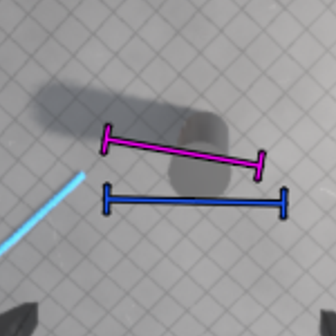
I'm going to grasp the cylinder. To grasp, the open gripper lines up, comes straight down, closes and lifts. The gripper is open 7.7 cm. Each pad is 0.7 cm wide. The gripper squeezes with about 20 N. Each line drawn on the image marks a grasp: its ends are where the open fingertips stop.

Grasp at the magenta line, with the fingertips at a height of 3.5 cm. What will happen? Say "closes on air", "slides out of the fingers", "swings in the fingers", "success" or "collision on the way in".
success
